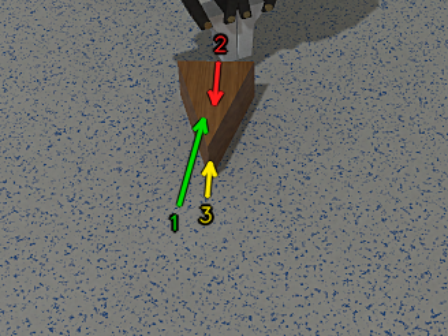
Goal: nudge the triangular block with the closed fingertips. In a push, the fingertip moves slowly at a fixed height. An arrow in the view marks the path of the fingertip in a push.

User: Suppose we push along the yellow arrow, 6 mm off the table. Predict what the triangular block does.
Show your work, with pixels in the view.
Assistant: The push goes from (207, 196) to (210, 163).
In the view, it goes mostly up.
The center of mass is at (214, 105). Projected to the push's height, it's at (214, 114).
The push's line passes through the center of mass.
Pushing up, through the center of mass, slides it with almost no turn.
Answer: It slides along with almost no turn.
